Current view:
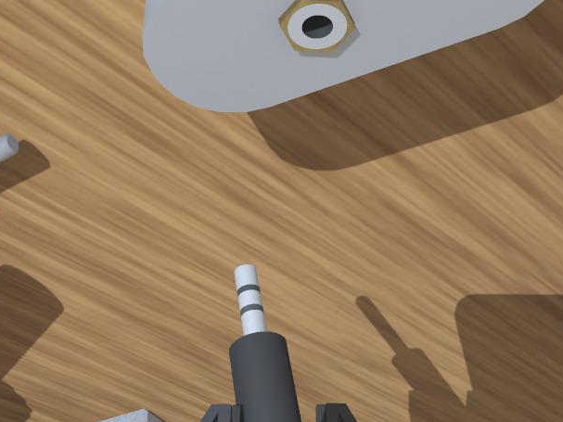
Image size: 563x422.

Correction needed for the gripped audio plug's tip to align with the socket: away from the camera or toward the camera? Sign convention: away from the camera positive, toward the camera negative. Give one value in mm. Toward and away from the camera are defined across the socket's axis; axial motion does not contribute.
-41.1
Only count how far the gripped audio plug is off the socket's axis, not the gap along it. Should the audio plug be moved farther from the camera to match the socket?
No
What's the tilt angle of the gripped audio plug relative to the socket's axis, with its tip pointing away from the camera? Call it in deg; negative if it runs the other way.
0.6
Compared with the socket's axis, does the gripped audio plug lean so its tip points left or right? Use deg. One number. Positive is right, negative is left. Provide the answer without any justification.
-7.2
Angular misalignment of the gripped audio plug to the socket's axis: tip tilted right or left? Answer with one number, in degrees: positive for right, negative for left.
-7.2
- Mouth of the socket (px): [317, 26]
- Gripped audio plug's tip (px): [244, 268]
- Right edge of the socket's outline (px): [332, 26]
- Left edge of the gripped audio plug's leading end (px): [237, 269]
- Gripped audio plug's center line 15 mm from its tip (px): [258, 353]
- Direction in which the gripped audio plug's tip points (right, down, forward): [-0.18, -0.69, 0.70]
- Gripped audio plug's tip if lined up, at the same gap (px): [322, 77]
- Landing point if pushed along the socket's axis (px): [244, 219]
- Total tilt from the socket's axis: 7.3°
